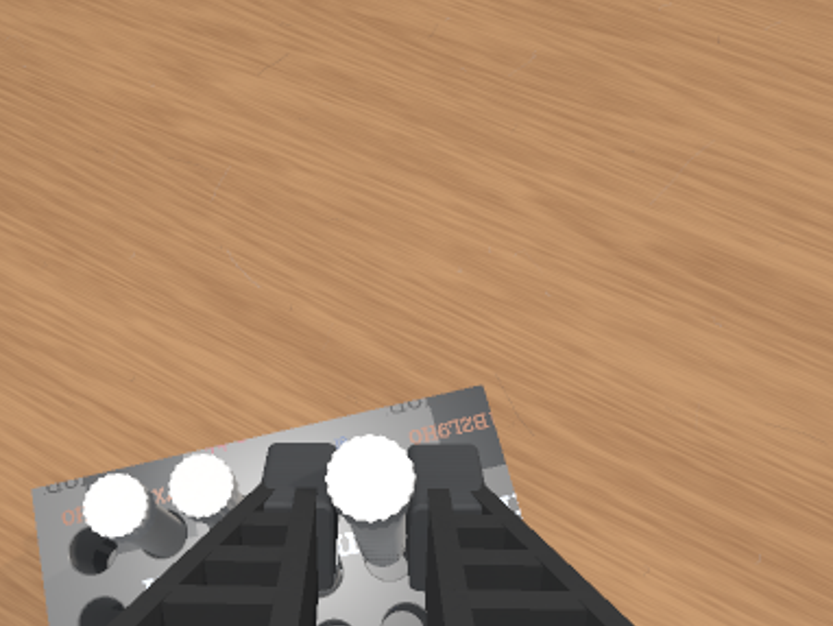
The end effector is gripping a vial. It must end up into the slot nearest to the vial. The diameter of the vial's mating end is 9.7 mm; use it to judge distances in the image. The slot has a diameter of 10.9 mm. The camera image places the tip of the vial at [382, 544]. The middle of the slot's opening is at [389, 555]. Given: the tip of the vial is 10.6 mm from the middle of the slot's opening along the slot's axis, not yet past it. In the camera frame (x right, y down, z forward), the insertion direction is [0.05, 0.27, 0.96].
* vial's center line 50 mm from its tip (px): [374, 499]
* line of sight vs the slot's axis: 7°
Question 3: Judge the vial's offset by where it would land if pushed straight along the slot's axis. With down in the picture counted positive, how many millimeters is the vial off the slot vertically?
-1.1 mm
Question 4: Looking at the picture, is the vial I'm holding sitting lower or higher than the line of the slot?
higher
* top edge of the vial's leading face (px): [381, 523]
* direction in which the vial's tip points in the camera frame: [0.09, 0.27, 0.96]
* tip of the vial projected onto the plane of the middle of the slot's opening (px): [381, 550]
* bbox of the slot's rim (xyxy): [364, 531, 413, 580]
